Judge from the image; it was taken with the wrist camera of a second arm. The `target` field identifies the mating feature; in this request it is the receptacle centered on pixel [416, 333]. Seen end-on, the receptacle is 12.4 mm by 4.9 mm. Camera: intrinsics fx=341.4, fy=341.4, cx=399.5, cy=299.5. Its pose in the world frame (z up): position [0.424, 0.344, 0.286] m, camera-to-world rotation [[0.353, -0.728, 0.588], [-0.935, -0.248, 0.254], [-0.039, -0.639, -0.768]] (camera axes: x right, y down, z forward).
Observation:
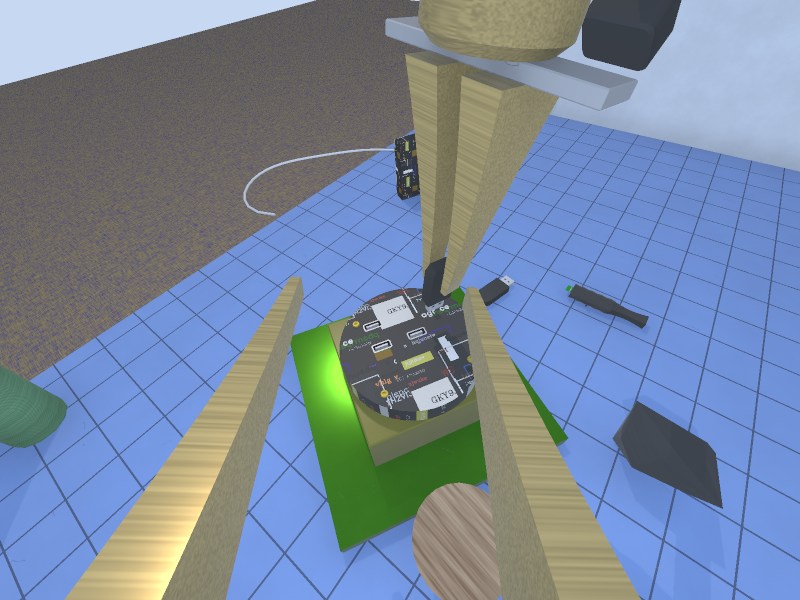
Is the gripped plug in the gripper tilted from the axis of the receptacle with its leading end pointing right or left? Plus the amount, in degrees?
Left, 4 deg

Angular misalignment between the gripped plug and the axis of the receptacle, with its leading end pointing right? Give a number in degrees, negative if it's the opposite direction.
-4

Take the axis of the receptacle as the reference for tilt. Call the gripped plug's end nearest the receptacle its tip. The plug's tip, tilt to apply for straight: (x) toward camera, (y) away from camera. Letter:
x

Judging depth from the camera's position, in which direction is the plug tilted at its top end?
Toward the camera's position

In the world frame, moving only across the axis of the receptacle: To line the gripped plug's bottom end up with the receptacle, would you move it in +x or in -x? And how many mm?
-x, 12 mm

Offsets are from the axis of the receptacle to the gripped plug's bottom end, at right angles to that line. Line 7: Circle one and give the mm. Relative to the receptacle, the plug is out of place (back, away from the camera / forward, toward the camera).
Back, away from the camera, 9 mm

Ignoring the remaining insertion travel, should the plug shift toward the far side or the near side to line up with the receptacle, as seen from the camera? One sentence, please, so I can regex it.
It should shift toward the near side.

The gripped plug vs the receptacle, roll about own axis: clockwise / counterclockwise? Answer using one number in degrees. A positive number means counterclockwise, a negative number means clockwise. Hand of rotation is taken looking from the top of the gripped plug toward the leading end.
6

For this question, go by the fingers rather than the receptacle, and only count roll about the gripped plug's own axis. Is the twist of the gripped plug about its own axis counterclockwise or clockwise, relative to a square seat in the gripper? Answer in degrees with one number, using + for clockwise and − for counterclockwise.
12

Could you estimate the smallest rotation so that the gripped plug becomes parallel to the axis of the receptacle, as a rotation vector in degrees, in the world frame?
[-6, 5, 0]

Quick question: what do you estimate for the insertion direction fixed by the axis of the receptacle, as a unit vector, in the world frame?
[0.00, 0.00, -1.00]

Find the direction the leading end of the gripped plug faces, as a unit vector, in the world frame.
[0.09, 0.10, -0.99]
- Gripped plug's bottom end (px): (434, 306)
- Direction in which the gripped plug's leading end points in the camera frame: [-0.02, 0.54, 0.84]
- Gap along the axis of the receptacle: 20 mm
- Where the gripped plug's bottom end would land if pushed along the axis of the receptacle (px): (433, 323)
